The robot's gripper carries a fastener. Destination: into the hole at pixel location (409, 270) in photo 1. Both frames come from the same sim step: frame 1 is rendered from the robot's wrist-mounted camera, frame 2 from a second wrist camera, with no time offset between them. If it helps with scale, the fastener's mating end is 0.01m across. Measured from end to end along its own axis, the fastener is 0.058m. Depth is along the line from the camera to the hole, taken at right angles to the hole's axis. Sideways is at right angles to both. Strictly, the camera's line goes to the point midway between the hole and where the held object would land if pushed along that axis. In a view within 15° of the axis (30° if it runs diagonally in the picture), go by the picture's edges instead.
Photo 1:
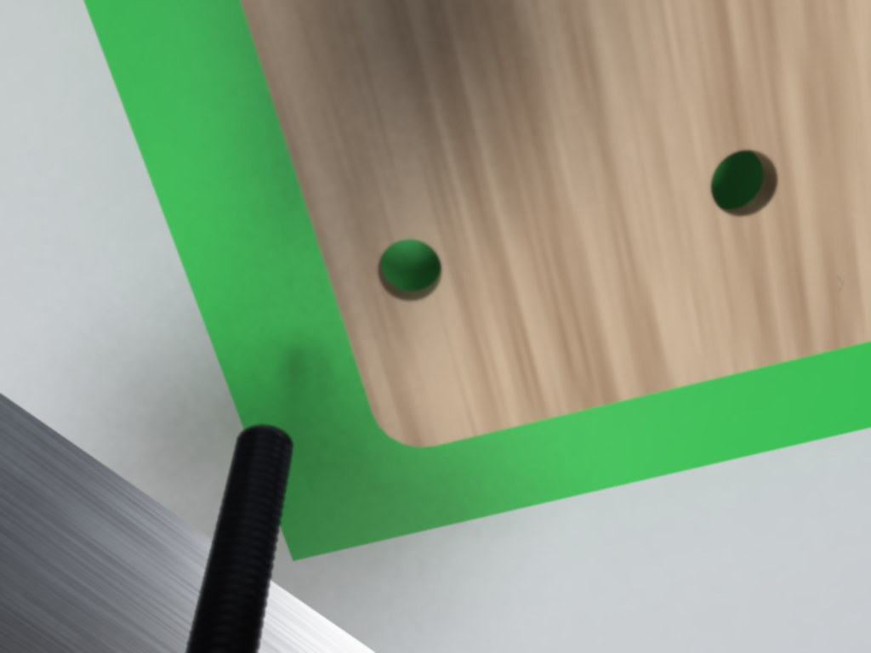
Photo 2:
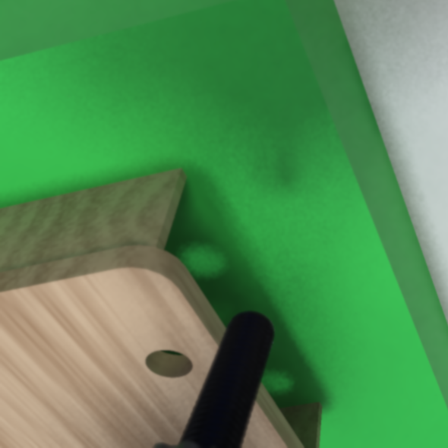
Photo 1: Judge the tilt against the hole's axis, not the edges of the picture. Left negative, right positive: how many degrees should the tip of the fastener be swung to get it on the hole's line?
8°
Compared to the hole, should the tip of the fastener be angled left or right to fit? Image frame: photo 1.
Right.
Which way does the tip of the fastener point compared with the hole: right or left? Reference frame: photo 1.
Left
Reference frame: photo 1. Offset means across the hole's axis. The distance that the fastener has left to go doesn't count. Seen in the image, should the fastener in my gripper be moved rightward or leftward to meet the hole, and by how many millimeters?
Rightward, 13.3 mm
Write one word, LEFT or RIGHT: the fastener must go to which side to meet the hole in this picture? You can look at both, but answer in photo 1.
RIGHT
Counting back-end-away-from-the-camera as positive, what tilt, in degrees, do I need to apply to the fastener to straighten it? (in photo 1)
-19 degrees
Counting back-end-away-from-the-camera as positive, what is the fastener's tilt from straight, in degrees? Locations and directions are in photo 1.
19 degrees
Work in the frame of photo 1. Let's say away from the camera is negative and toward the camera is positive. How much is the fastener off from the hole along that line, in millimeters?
-34.8 mm
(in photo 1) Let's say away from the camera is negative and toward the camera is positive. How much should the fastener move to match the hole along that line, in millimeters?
+34.8 mm
